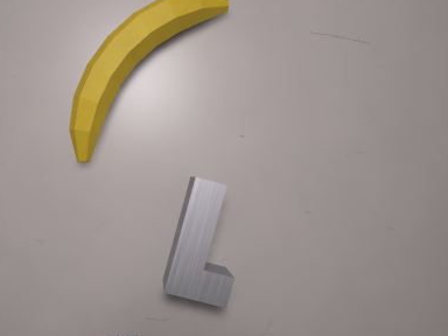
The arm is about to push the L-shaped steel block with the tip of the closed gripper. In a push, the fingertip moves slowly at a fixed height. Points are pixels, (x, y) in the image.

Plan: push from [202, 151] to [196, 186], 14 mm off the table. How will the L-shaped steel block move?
It slides along with almost no turn.
